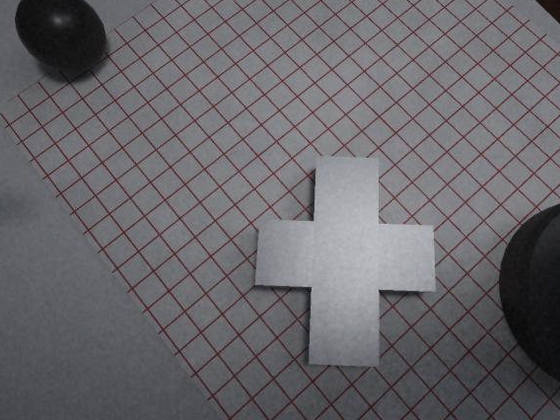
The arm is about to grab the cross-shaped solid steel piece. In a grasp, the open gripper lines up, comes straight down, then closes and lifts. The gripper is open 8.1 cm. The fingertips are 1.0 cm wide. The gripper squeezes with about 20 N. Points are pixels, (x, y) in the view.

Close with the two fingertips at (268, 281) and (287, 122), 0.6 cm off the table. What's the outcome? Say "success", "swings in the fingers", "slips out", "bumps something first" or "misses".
bumps something first
